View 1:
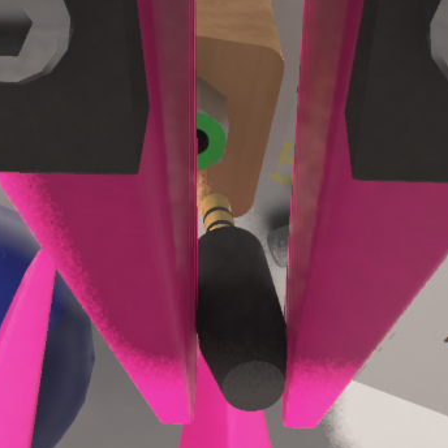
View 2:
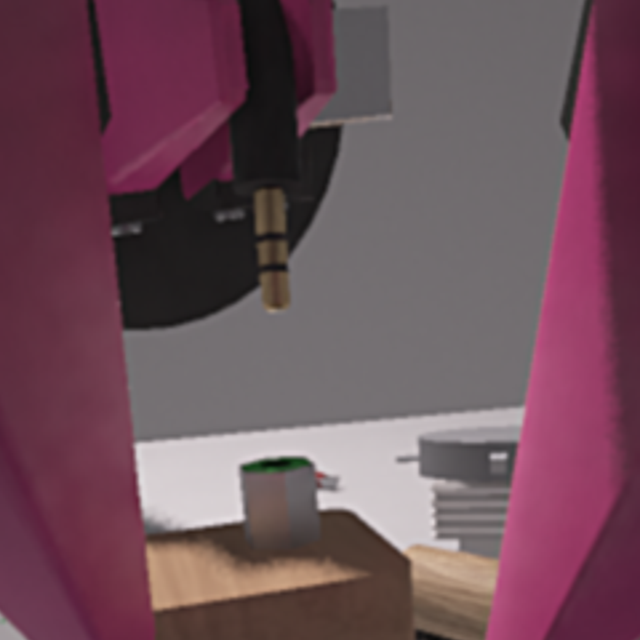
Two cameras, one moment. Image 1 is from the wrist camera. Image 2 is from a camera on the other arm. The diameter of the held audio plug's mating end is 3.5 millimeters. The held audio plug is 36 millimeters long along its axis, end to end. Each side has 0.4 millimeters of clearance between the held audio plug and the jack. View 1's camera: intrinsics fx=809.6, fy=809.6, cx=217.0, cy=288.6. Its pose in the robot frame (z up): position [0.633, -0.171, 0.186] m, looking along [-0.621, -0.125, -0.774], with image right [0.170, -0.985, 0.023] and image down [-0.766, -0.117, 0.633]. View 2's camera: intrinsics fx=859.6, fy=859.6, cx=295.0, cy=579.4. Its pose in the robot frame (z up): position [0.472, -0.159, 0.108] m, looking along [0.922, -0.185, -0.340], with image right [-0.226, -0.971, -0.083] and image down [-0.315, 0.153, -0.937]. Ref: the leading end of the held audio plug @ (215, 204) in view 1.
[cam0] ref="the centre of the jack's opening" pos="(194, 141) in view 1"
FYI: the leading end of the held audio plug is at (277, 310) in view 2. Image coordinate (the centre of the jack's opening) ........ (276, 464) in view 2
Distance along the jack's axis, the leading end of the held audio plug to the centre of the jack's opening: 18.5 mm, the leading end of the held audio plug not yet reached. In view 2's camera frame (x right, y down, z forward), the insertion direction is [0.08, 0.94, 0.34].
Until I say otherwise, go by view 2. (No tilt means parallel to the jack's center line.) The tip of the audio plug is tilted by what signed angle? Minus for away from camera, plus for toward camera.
+9°

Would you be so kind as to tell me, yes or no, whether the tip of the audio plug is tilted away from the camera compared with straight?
No

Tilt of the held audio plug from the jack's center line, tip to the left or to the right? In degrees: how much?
1 deg left

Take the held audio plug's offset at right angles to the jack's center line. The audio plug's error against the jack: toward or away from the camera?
Away

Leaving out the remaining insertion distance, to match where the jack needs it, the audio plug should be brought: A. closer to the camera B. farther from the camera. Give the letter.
A
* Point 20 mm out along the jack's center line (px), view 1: (194, 222)
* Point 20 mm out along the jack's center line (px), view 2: (260, 299)
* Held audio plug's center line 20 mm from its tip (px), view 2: (264, 133)
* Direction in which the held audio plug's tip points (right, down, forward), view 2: [0.07, 0.98, 0.19]
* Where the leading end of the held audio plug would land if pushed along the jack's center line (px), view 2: (289, 459)
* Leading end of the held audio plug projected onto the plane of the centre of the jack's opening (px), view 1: (212, 131)

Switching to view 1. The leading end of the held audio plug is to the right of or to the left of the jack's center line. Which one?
Right

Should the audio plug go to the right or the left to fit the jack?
It should go to the left.
